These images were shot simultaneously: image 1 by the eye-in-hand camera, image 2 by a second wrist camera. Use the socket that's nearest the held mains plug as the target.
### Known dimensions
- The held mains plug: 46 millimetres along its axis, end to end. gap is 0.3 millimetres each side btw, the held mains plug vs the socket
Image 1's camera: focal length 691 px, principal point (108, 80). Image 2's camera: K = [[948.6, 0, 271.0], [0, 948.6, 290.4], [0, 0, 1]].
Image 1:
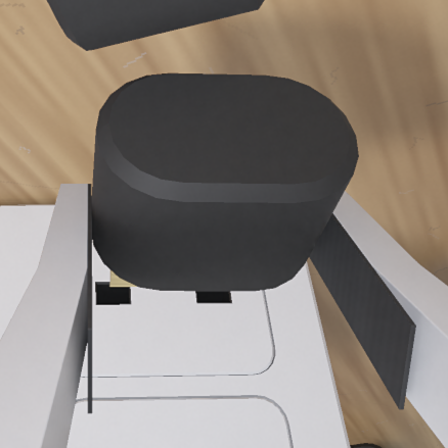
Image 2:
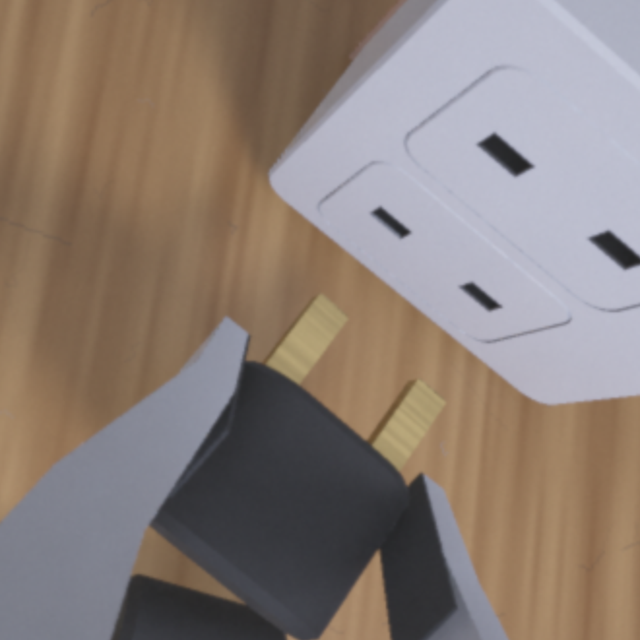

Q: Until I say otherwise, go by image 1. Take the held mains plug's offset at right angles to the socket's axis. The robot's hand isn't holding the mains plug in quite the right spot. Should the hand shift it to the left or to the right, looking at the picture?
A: It should shift it to the left.
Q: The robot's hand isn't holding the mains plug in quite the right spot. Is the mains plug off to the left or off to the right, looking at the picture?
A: It's off to the right.
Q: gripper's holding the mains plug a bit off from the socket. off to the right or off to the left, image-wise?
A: to the right
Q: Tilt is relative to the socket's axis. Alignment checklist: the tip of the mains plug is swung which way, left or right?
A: left
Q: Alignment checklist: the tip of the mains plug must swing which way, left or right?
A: right
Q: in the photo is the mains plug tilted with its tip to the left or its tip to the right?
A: left
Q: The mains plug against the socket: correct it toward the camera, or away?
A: away
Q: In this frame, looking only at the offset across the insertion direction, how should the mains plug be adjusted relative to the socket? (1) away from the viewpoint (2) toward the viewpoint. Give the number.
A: 1
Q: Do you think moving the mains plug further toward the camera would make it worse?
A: Yes
